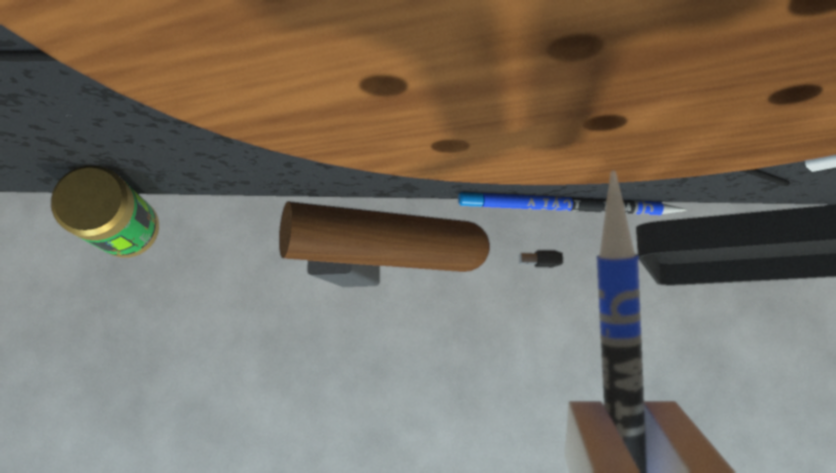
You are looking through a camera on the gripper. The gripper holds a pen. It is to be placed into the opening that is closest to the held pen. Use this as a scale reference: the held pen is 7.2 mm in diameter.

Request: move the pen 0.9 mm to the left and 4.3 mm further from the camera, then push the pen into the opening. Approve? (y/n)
No. Swing the pen's rear end 20° nearer to the camera, pivoting on its leading end. Then make that move, and push it straight in.
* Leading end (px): (613, 170)
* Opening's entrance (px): (604, 123)
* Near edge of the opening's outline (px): (604, 115)
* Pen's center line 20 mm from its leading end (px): (618, 281)
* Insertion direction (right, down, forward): [0.00, -0.98, 0.21]
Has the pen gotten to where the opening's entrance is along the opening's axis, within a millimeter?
No
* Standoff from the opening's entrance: 10.8 mm
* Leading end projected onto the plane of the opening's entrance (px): (609, 114)
